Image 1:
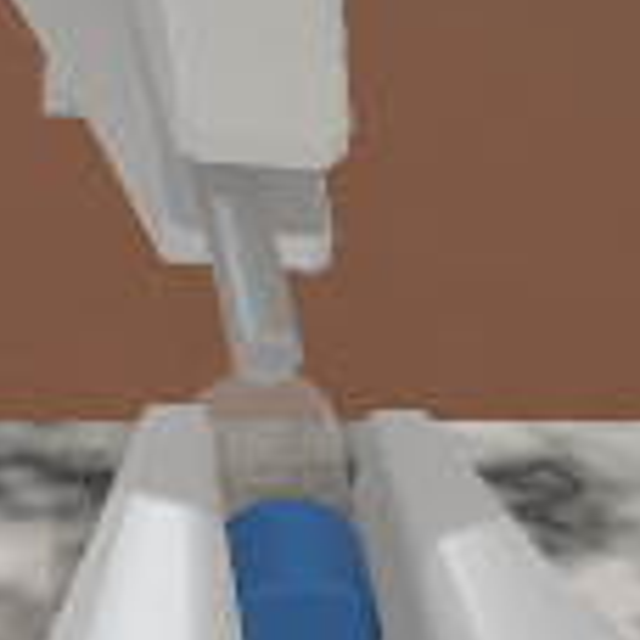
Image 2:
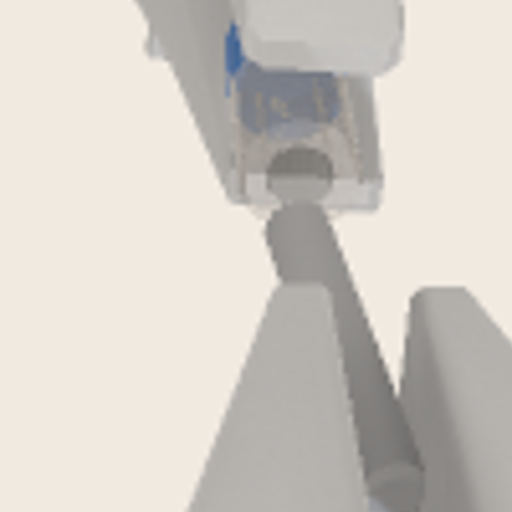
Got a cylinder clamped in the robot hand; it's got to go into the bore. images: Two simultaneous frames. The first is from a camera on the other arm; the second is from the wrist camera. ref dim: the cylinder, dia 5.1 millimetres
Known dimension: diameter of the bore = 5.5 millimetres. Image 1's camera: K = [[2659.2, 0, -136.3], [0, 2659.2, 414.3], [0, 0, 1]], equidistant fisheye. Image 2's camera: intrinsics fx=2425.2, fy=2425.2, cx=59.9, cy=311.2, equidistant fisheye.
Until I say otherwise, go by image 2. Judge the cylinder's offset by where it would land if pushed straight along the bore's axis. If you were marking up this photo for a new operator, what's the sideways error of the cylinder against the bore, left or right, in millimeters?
Left, 0.9 mm

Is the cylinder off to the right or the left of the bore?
It's off to the left.

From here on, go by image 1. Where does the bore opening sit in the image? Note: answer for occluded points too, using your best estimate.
(259,433)

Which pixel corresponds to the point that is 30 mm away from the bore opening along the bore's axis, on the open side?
(218,220)

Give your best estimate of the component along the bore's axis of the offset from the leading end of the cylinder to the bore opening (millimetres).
11.2 mm

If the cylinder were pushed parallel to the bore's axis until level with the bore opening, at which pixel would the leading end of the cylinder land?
(286,451)

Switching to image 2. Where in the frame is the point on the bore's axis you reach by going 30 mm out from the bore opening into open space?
(329,386)

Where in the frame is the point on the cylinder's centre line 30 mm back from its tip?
(386,475)

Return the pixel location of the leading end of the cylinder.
(295,224)

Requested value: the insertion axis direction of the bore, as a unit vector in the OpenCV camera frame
[0.02, -0.53, 0.85]

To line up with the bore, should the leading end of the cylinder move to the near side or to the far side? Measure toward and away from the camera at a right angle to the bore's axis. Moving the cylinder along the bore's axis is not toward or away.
far side

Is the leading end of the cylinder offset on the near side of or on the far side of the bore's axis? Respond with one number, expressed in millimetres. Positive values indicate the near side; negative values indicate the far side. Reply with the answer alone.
+2.2

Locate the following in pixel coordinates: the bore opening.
(300,176)

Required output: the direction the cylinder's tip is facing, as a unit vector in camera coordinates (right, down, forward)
[-0.12, -0.58, 0.81]

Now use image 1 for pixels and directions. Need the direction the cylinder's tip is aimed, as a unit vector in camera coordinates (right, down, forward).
[0.02, 0.64, -0.76]

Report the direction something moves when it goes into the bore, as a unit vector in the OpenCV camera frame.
[-0.02, 0.53, -0.85]

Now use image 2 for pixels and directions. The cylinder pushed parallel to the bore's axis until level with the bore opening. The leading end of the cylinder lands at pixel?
(285,153)

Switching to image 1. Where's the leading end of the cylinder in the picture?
(269,364)

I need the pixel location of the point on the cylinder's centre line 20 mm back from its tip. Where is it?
(231,197)

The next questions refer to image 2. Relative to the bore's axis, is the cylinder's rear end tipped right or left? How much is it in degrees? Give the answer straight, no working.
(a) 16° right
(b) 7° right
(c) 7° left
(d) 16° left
b

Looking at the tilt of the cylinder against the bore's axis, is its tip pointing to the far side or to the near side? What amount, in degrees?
near side, 5°

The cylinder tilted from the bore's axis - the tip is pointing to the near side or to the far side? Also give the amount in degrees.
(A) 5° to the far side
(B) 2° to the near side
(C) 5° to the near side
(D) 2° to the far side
C

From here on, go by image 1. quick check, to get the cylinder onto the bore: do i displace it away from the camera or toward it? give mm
toward the camera, 1.8 mm

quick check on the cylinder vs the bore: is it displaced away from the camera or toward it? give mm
away from the camera, 1.8 mm
